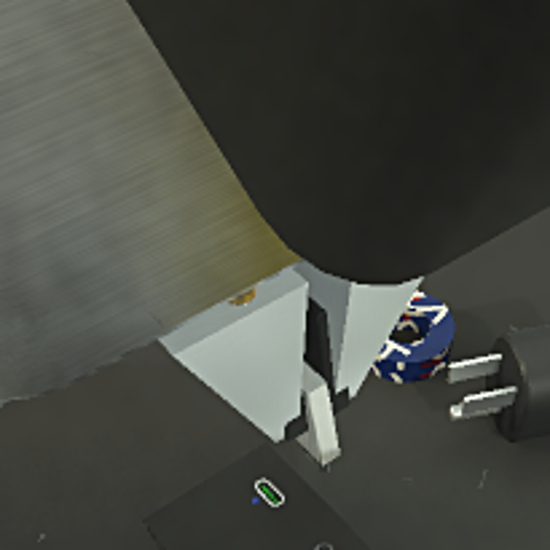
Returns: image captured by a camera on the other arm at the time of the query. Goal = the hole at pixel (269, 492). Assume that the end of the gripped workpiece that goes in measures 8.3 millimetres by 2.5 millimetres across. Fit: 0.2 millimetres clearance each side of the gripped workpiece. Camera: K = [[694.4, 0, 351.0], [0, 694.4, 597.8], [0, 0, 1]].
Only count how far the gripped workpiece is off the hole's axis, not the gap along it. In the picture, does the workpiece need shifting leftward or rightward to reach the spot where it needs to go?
It needs shifting leftward.
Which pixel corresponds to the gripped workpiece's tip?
(318, 462)
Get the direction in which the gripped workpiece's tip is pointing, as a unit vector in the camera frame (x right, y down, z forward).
[0.10, 0.48, 0.87]
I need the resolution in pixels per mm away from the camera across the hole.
3.1
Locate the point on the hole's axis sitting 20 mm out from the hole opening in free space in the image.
(255, 440)
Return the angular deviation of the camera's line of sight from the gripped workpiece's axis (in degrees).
41
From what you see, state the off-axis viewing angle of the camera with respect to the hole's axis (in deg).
38
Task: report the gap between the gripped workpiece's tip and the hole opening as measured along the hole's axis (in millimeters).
8.7
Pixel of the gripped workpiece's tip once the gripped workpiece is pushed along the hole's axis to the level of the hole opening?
(321, 484)
